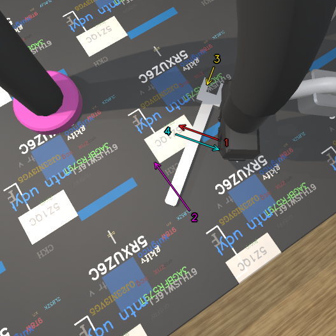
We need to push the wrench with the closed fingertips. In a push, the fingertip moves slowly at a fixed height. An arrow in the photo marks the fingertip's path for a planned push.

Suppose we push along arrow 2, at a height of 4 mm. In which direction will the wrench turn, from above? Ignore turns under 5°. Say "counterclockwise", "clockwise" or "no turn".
clockwise
